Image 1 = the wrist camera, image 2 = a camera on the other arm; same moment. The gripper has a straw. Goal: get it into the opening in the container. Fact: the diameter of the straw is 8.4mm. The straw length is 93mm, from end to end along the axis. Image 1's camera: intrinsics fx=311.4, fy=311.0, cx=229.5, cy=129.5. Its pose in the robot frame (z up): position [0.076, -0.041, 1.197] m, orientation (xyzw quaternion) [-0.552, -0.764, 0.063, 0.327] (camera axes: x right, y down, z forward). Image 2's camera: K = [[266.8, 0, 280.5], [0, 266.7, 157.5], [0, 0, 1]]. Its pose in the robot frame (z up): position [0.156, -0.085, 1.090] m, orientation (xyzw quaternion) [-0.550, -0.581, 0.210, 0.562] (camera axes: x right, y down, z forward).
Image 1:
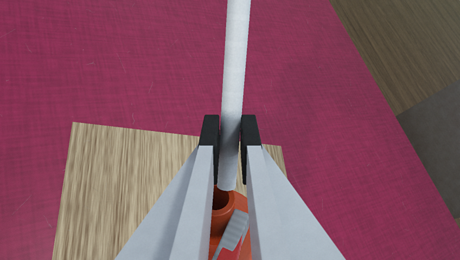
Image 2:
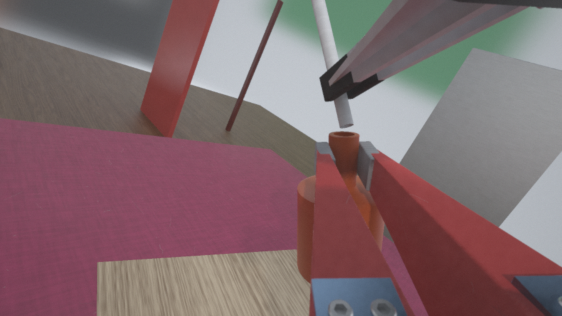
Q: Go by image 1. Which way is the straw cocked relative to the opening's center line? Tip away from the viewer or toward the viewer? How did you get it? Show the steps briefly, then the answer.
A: If it were straight, the straw would be seen about 32° from end-on
It's seen about 61° from end-on
Its rear end leans 61 - 32 = 29° away from the viewer, so its tip points toward the viewer
So: toward
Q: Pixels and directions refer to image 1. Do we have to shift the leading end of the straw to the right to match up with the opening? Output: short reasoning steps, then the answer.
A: Tip at [226, 185], opening at [215, 197]
Gap along the axis ≈ 3.6 mm
Pushed straight in, it lands at [226, 190]
Its miss has a component of 10.1 px to the right
Scale that way ≈ 2.23 px/mm
Offset = 10.1 / 2.23 = 4.5 mm
So: no
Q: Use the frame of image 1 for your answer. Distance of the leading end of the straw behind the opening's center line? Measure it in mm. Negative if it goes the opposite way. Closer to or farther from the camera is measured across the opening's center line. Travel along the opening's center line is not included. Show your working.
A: Image 1: tip at [226, 185], opening at [215, 197]
Image 2: tip at [346, 126], opening at [343, 134]
Let g be the gap along the axis, d the offset away from image 1's camera, and s the offset to the right in image 1
s ≈ 4.5 mm
In image 1 it looks 5.1 mm out along the axis: 0.5 g + 0.86 d - 0.03 s = 5.1
In image 2 it looks 4.7 mm out along the axis: 0.98 g + 0.16 d + 0.12 s = 4.7
Solving: g = 3.6 mm, d = 4.0 mm
So: 4.0
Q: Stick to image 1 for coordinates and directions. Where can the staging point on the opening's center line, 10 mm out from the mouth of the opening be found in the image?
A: [215, 185]
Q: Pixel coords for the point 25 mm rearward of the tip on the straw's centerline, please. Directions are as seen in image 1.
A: [229, 133]
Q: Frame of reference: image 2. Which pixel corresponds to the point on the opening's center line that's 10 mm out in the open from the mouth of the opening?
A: [344, 116]
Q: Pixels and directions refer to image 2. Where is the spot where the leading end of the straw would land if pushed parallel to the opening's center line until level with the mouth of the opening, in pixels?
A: [346, 132]
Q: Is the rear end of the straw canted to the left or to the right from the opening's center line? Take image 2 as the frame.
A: left
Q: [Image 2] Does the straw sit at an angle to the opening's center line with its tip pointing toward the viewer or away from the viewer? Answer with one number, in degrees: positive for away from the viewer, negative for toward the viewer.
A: -24
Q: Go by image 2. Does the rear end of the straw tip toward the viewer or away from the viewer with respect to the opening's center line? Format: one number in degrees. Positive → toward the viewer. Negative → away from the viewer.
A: -24
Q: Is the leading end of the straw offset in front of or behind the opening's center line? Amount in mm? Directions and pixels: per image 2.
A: behind, 5.8 mm
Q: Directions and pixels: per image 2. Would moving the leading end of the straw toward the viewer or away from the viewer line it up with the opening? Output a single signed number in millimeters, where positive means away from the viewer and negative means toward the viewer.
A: -5.8
